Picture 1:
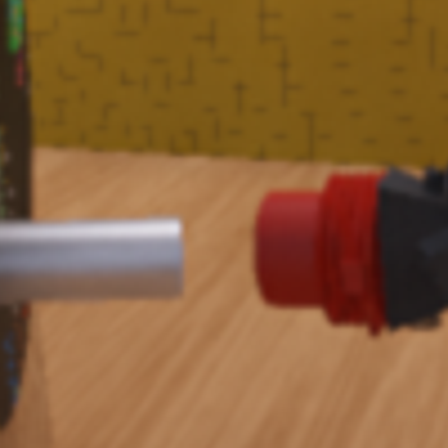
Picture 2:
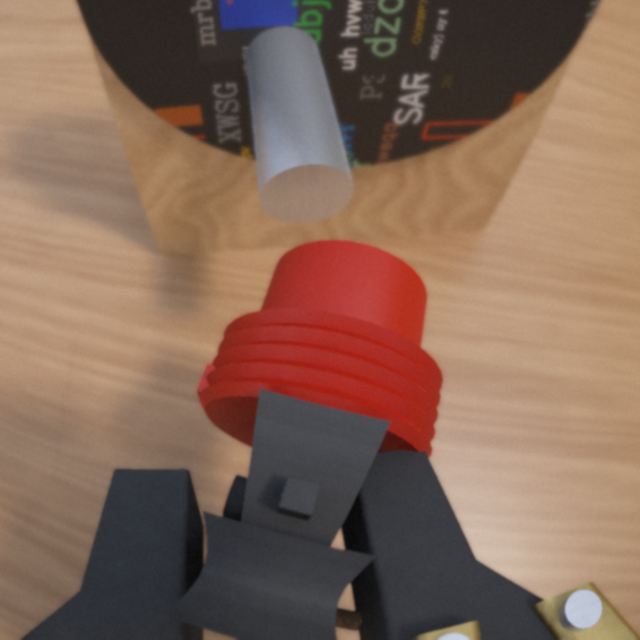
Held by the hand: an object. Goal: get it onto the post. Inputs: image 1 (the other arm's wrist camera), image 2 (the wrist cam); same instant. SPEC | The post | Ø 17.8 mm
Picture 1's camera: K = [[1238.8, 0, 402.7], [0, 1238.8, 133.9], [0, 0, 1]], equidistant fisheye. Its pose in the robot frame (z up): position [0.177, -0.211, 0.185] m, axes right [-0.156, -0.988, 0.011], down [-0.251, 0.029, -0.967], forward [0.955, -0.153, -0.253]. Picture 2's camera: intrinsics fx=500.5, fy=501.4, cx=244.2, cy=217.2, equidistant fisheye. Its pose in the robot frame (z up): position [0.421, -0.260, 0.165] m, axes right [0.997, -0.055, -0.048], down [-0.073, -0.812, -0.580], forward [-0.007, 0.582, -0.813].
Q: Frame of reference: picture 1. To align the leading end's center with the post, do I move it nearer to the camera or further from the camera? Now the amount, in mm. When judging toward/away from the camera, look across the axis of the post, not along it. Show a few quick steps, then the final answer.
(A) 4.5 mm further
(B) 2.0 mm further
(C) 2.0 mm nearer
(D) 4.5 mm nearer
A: Picture 1: leading end at [271, 249], post at [182, 258]
Picture 2: leading end at [349, 289], post at [307, 195]
Let g be the gap along the axis, d the offset away from picture 1's camera, and s the offset downward in picture 1
s ≈ -1.3 mm
In picture 1 it looks 20.0 mm out along the axis: 1.0 g + 0.03 d = 20.0
In picture 2 it looks 4.6 mm across the axis (right is positive): 0.88 d - 0.48 s = 4.6
Solving: g = 19.9 mm, d = 4.5 mm
=> D
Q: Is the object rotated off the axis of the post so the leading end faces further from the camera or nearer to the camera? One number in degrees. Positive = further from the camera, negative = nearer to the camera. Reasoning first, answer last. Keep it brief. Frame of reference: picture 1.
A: If it were straight, the object would be seen about 93° from end-on
It's seen about 71° from end-on
Its tail end leans 93 - 71 = 22° nearer to the camera, so its leading end points further from the camera
=> +22
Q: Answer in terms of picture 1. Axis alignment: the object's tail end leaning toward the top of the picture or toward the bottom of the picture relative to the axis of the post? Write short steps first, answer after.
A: Leading end at [271, 249]
30 mm back along its center line: [403, 249]
If it were straight, that would be at [404, 243]
The difference has a component of 5.7 px toward the bottom of the picture
At about 4.52 px/mm, that's 5.7 / 4.52 = 1.3 mm
Its tail end leans asin(1.3 / 30) = 2° that way, so its leading end points toward the top of the picture
=> down
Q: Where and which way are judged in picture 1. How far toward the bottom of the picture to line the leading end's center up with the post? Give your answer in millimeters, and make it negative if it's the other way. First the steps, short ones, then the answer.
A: Leading end at [271, 249], post at [182, 258]
Gap along the axis ≈ 19.9 mm
Pushed straight on, it lands at [182, 252]
Its miss has a component of 5.9 px toward the top of the picture
Scale that way ≈ 4.55 px/mm
Offset = 5.9 / 4.55 = 1.3 mm
=> +1.3
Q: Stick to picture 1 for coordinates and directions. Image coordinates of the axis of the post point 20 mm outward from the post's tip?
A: [273, 254]
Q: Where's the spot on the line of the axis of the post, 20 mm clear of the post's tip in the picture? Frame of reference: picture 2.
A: [322, 291]
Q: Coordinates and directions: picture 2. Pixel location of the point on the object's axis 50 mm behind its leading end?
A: [261, 598]
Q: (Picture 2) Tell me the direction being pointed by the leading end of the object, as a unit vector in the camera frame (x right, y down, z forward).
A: [0.31, -0.73, 0.61]
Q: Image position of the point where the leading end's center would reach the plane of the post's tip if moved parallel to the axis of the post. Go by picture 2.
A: [332, 195]
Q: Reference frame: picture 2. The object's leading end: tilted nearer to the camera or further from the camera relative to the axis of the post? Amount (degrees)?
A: further, 9°
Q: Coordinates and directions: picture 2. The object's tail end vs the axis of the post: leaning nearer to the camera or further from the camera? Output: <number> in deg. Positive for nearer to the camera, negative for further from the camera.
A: +9
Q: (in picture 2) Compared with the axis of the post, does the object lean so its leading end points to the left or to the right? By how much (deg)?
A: right, 20°
